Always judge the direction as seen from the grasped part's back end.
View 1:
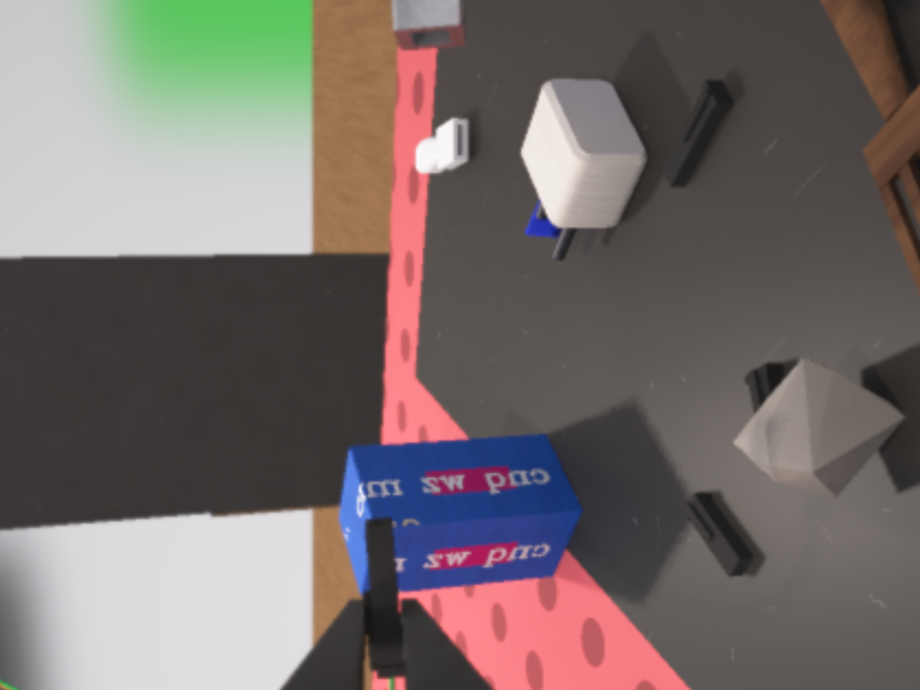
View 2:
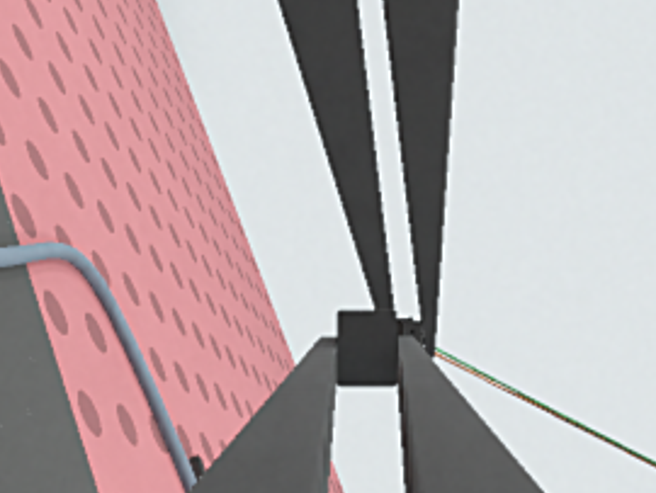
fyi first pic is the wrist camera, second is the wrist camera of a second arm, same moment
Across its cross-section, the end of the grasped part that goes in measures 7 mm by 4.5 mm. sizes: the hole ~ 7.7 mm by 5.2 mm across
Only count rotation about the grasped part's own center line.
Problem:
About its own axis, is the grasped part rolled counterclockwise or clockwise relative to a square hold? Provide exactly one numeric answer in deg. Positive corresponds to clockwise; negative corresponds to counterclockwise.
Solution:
-1
